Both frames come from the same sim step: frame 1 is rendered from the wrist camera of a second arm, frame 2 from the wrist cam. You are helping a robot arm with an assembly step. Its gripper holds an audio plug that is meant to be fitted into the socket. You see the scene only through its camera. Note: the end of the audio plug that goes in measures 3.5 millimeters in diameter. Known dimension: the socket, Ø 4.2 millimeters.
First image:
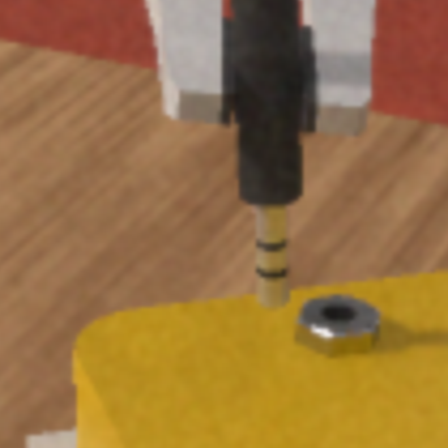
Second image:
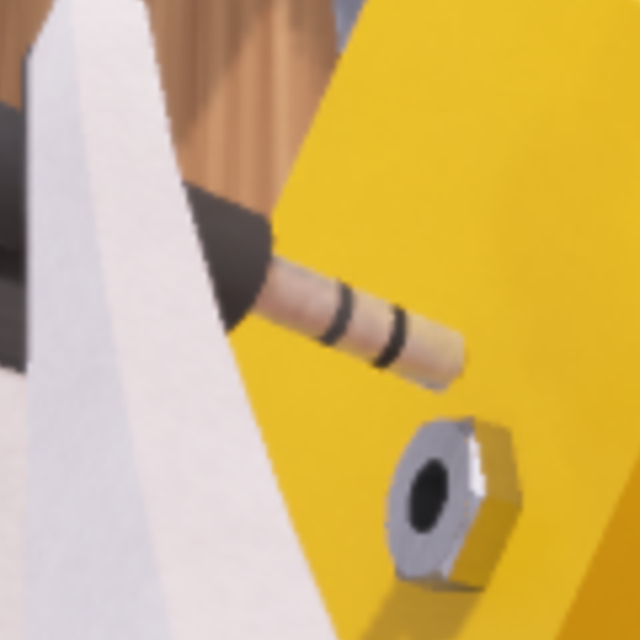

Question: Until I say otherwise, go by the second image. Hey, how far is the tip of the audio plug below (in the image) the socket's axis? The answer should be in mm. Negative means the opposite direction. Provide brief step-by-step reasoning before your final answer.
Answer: Tip at (454, 365), socket at (428, 496)
Gap along the axis ≈ 2.1 mm
Pushed straight in, it lands at (486, 375)
Its miss has a component of 132.9 px toward the top of the picture
Scale that way ≈ 18.39 px/mm
Offset = 132.9 / 18.39 = 7.2 mm
Answer: -7.2
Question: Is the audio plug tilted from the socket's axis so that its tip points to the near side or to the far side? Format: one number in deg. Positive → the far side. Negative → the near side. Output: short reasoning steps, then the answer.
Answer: Tip at (454, 365)
10 mm back along its center line: (301, 300)
If it were straight, that would be at (298, 314)
The difference has a component of 1.4 px to the far side
At about 8.41 px/mm, that's 1.4 / 8.41 = 0.2 mm
Its rear end leans asin(0.2 / 10) = 1° that way, so its tip points to the near side
Answer: -1
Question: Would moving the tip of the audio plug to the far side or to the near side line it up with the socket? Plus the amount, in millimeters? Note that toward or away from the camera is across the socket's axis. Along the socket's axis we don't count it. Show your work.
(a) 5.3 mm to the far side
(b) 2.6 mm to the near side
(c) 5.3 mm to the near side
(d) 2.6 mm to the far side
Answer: The second image: tip at (454, 365), socket at (428, 496)
The first image: tip at (273, 303), socket at (339, 313)
Let g be the gap along the axis, d the offset away from the second image's camera, and s the offset downward in the second image
s ≈ -7.2 mm
In the second image it looks 0.4 mm out along the axis: 0.87 g + 0.5 d + 0.01 s = 0.4
In the first image it looks 0.7 mm out along the axis: 0.88 g - 0.37 d + 0.29 s = 0.7
Solving: g = 2.1 mm, d = -2.6 mm
Answer: d
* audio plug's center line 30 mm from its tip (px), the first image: (266, 55)
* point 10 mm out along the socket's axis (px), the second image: (273, 449)
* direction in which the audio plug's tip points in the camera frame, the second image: [0.87, 0.42, 0.27]
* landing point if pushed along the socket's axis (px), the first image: (273, 320)
